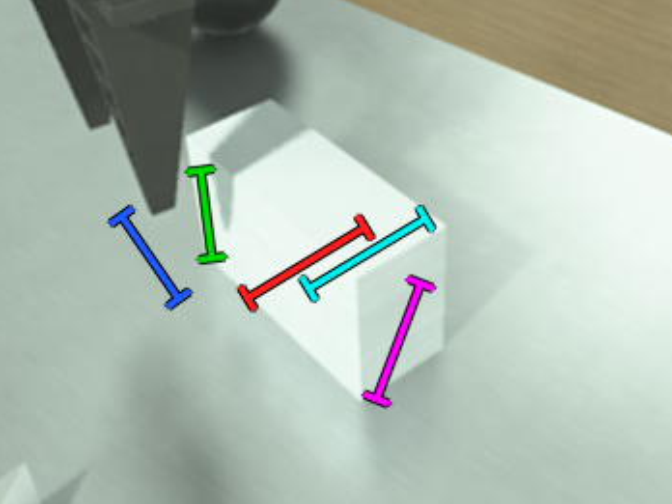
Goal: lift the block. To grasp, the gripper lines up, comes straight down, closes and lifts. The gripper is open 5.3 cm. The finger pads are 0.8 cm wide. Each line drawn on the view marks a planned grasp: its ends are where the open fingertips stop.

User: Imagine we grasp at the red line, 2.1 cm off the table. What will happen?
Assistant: It's held firmly, and lifts cleanly.
